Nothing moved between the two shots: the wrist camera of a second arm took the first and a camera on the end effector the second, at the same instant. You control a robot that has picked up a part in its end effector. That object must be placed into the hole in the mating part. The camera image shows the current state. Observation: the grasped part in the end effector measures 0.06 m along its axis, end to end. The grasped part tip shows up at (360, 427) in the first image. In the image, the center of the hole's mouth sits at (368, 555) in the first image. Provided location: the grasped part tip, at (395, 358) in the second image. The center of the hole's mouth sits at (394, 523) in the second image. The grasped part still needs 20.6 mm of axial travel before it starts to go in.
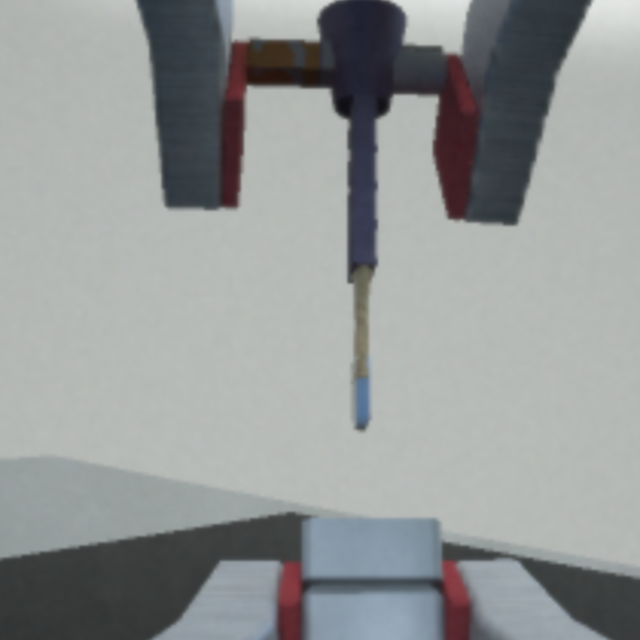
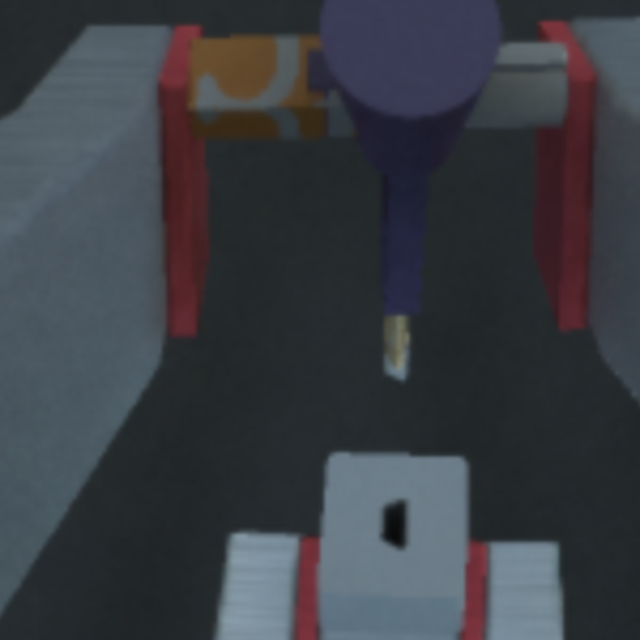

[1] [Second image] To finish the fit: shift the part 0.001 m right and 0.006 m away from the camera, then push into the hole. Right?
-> Not yet. That move goes the wrong way. Swing the part's tail end 20 degrees away from the camera, pivoting on its tip. Twist it 4 degrees clockwise, as seen from its tail end. Move the part 0.001 m right and 0.006 m toward the camera. Then guide it straight in.
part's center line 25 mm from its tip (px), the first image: (361, 245)
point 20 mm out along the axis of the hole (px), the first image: (366, 409)
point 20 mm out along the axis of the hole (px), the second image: (399, 402)
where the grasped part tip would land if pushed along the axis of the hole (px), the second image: (391, 484)
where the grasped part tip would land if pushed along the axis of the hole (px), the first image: (363, 573)
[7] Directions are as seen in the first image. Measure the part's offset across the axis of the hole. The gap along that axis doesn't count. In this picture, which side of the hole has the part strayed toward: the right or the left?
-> It has strayed toward the left.
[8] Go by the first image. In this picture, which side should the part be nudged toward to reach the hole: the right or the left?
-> It should be nudged toward the right.
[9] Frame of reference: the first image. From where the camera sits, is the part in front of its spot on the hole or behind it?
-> behind
